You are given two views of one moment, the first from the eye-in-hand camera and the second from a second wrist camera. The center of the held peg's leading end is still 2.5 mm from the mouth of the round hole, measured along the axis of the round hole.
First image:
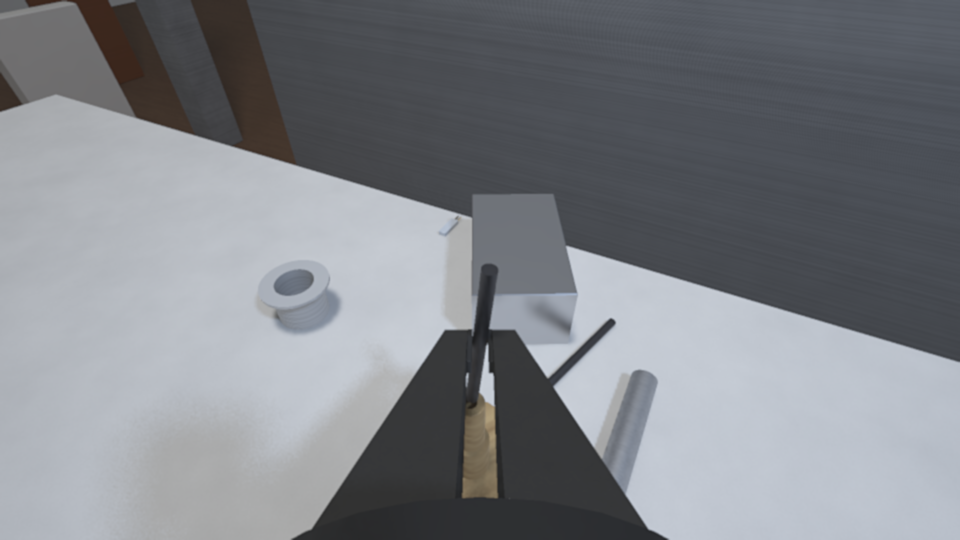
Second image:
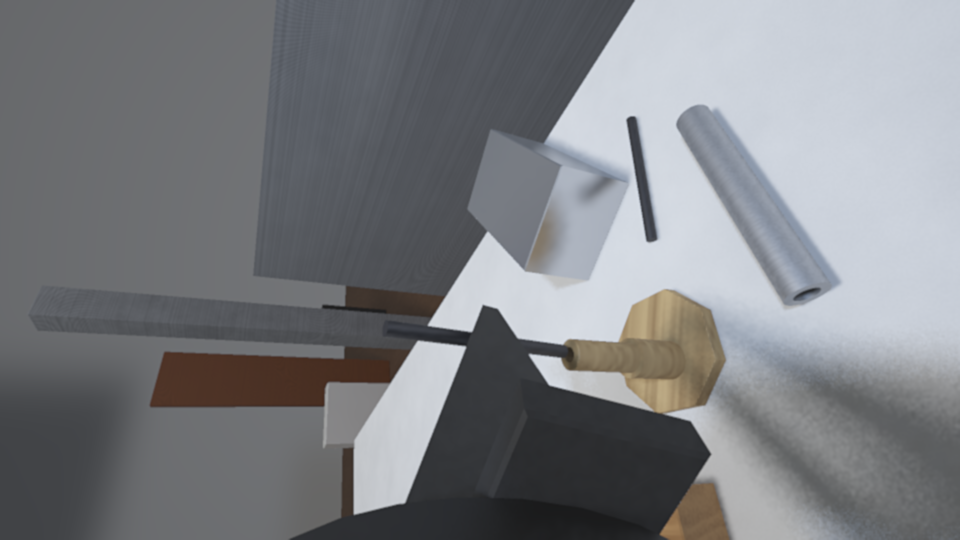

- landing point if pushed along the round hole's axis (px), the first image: (472, 400)
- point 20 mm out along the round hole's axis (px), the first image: (469, 372)

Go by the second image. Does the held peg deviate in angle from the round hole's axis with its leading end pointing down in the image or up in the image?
down
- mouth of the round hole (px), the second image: (569, 354)
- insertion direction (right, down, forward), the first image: [0.00, 0.74, 0.67]
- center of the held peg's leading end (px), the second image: (563, 351)
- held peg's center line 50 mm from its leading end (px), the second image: (441, 335)
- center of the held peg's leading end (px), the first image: (472, 396)
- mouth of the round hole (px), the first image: (470, 402)
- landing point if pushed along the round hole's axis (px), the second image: (568, 351)
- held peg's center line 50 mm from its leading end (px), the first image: (483, 312)

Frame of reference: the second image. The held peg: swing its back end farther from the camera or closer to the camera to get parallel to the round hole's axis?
farther

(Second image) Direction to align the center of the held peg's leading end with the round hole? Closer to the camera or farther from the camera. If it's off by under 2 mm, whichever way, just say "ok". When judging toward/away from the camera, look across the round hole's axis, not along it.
ok
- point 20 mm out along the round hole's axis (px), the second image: (522, 352)
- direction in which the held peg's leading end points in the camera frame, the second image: [0.87, 0.18, 0.46]

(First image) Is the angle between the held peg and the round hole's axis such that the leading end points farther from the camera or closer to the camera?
farther
